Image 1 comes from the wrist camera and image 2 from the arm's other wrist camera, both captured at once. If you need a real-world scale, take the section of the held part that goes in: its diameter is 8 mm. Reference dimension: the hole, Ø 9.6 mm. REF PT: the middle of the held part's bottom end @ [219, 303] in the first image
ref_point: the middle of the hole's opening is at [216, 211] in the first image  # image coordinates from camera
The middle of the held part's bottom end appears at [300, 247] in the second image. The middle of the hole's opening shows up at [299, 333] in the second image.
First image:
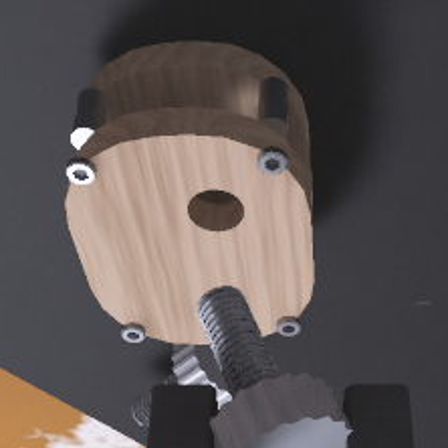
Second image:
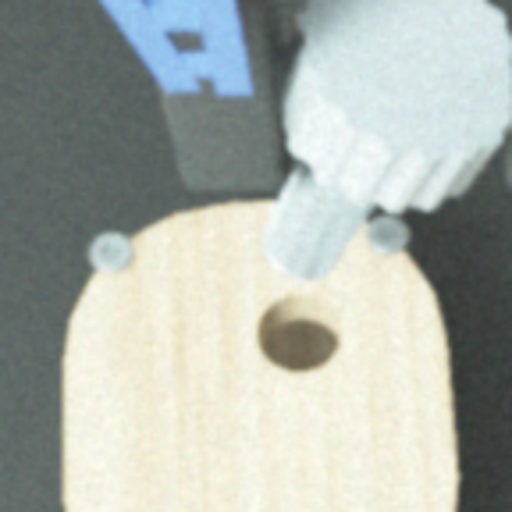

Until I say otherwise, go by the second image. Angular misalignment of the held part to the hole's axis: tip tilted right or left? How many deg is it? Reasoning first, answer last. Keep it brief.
Tip at [300, 247]
30 mm back along its center line: [408, 65]
If it were straight, that would be at [275, 67]
The difference has a component of 132.8 px right
At about 12.64 px/mm, that's 132.8 / 12.64 = 10.5 mm
Its back end leans asin(10.5 / 30) = 20° that way, so its tip points left
Answer: left, 20°

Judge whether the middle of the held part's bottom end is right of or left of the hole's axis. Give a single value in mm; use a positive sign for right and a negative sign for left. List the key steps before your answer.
Tip at [300, 247], hole at [299, 333]
Gap along the axis ≈ 20.0 mm
Pushed straight in, it lands at [311, 332]
Its miss has a component of 12.1 px right
Scale that way ≈ 9.12 px/mm
Offset = 12.1 / 9.12 = 1.3 mm
Answer: 1.3

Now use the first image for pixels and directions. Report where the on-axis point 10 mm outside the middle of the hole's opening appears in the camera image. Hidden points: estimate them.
[213, 255]

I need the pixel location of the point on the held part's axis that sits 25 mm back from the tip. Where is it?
[274, 425]

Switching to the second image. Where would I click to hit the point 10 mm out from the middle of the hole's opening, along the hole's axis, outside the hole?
[293, 292]

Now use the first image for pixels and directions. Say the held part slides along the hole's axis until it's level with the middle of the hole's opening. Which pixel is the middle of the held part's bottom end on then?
[223, 211]

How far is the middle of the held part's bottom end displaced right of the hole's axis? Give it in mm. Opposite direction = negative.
1.3

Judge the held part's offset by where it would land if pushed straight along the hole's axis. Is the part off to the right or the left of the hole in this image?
The right

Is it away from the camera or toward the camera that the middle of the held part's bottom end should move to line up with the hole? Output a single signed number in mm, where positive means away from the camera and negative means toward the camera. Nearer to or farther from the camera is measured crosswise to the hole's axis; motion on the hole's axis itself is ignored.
0.2

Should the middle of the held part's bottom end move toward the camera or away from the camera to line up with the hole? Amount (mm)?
away, 0.2 mm
